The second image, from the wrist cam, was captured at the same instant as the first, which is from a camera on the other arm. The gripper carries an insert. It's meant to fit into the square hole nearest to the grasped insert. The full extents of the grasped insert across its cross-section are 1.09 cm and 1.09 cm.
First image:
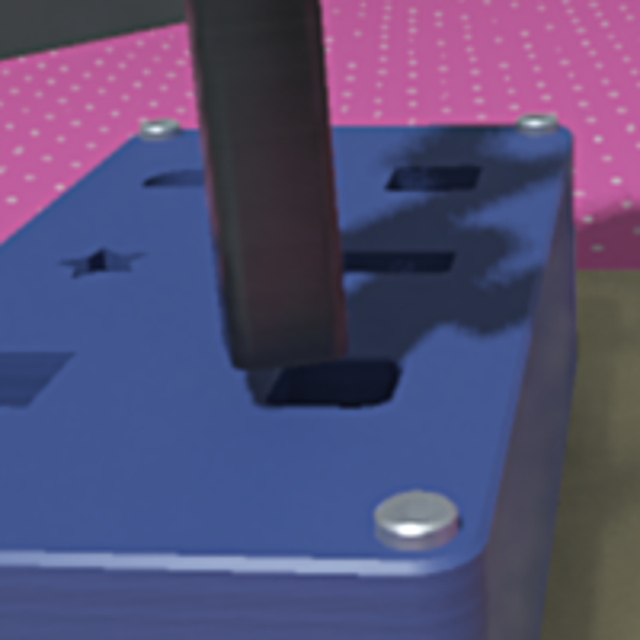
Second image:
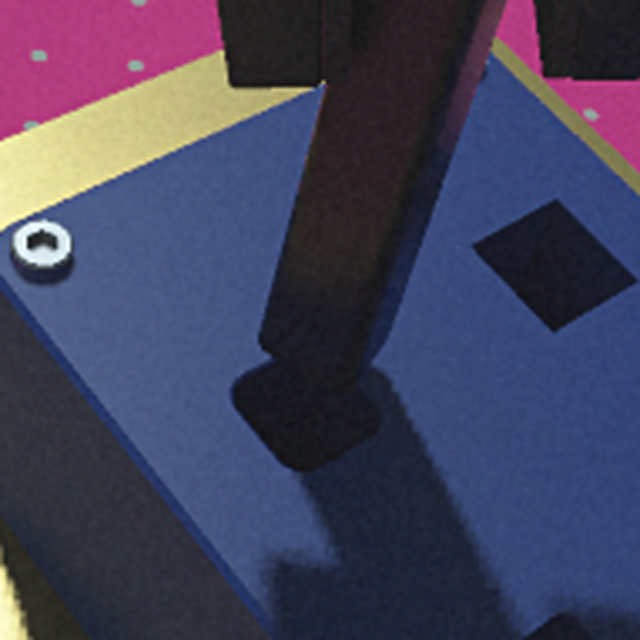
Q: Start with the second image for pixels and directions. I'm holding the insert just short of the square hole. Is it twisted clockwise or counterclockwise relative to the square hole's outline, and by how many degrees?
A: Counterclockwise, 22 degrees.
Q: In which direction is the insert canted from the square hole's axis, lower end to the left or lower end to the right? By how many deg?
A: 0°
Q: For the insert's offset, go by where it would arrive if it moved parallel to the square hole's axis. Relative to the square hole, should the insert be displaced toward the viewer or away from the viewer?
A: Toward the viewer
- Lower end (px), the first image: (284, 344)
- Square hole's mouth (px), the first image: (335, 380)
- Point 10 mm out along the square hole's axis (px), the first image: (327, 282)
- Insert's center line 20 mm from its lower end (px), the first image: (264, 133)
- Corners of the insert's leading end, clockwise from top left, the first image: (219, 332), (331, 317), (353, 357), (233, 374)
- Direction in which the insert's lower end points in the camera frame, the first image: [0.05, 0.92, 0.40]
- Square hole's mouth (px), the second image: (307, 405)
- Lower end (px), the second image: (324, 334)
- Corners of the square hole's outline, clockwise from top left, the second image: (221, 388), (316, 336), (391, 422), (296, 480)
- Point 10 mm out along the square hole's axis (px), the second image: (326, 345)
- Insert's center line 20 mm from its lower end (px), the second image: (365, 203)
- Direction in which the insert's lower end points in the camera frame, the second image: [-0.21, 0.69, 0.69]
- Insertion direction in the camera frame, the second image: [-0.21, 0.69, 0.69]
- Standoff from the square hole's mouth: 5 mm
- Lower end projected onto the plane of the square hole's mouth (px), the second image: (315, 365)
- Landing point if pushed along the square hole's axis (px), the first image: (289, 394)
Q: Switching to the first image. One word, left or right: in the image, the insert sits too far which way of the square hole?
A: left
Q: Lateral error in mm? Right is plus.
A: -4 mm
